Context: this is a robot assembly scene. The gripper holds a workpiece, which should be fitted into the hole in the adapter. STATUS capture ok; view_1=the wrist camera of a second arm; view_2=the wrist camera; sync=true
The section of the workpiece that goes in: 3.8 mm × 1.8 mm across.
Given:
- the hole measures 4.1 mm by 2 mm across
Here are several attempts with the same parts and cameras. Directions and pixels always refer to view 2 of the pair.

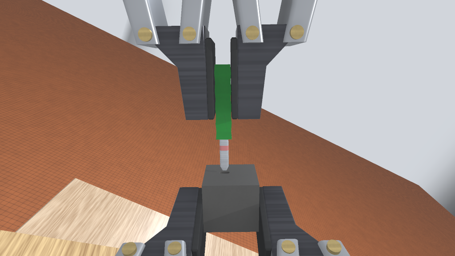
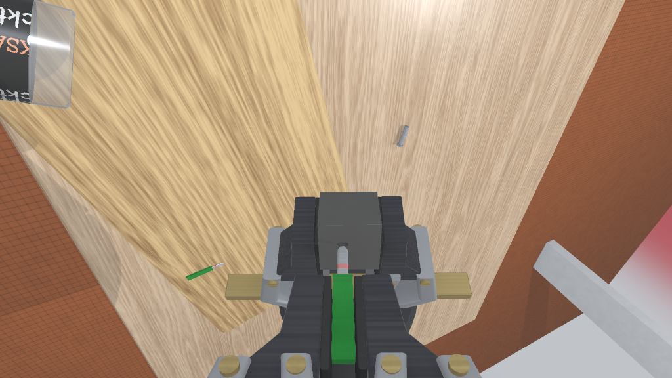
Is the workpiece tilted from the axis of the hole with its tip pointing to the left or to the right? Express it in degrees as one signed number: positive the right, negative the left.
0
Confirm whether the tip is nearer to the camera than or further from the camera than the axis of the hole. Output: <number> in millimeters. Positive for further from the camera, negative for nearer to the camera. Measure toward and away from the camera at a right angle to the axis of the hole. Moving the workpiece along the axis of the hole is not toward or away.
0.0
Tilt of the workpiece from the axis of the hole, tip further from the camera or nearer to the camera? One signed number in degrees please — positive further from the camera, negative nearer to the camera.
0
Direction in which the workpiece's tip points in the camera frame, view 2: [0.00, -0.55, 0.83]
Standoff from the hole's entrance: 1.2 mm

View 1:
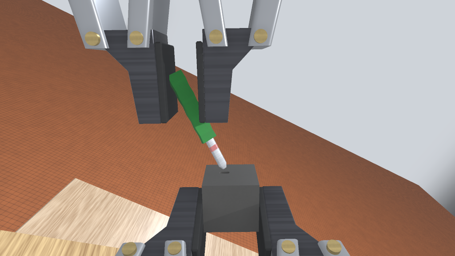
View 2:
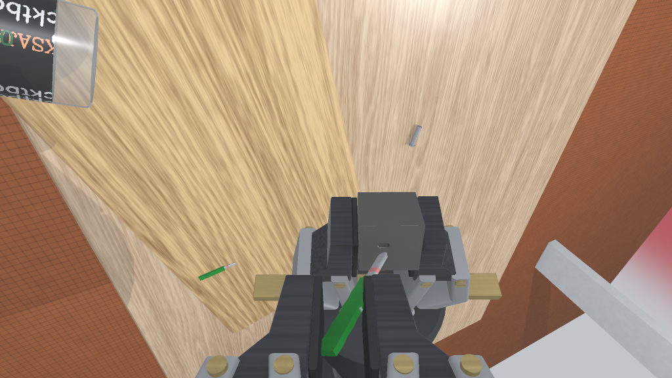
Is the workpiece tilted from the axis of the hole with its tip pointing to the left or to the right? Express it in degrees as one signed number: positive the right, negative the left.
25
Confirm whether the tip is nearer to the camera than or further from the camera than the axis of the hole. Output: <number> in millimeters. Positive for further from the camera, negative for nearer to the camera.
1.2
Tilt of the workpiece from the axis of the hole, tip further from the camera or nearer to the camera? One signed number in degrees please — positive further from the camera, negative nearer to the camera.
6
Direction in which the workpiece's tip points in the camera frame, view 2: [0.44, -0.48, 0.76]
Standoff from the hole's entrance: 2.6 mm

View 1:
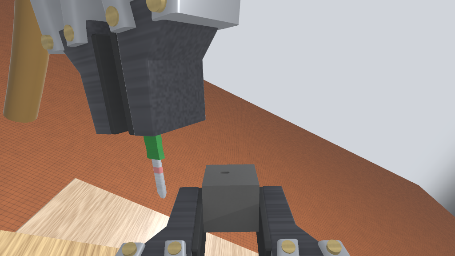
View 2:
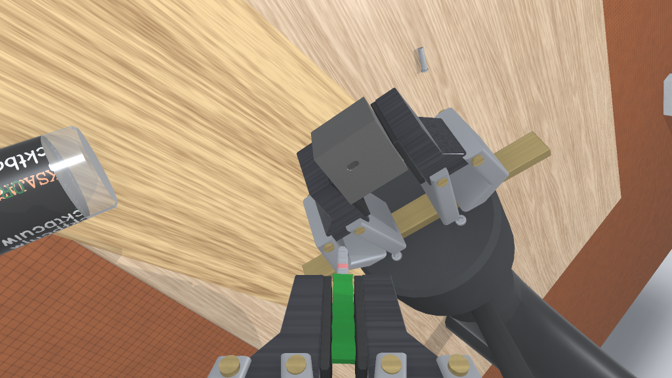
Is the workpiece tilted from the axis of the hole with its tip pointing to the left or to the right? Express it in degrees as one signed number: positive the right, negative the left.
6
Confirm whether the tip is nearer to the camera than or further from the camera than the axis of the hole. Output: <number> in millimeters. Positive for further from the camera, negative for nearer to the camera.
31.4
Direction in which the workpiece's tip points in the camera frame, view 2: [0.00, -0.55, 0.83]
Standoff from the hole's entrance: 2.0 mm

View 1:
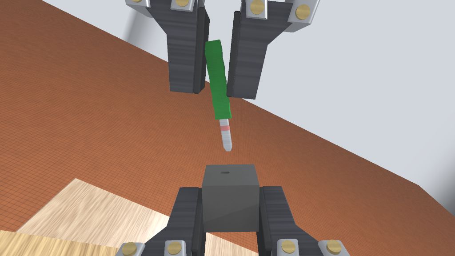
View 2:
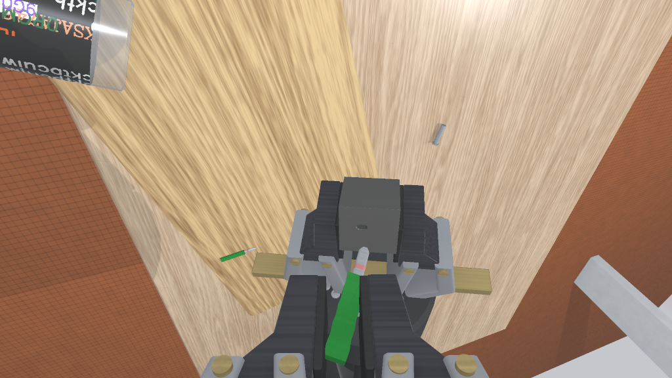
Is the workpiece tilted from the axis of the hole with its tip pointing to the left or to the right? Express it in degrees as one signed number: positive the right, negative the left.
7
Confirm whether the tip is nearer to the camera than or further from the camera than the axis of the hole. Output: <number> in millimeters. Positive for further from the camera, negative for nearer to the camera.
1.0
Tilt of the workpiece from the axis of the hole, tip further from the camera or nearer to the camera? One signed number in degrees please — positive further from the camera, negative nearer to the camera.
-1
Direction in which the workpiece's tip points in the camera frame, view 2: [0.24, -0.54, 0.80]
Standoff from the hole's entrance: 10.4 mm

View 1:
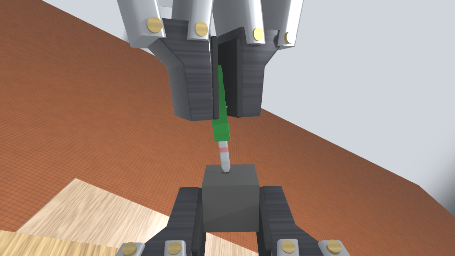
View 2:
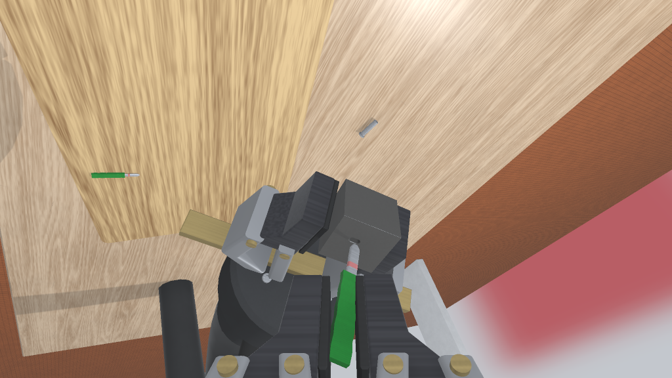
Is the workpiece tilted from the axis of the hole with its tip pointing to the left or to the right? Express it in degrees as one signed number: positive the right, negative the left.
5
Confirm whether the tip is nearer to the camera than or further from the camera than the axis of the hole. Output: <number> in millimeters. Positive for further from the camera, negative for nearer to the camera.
1.4
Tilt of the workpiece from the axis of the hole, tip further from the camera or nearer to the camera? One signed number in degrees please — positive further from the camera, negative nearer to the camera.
2
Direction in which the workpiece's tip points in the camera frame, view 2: [0.14, -0.58, 0.80]
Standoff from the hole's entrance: 0.9 mm
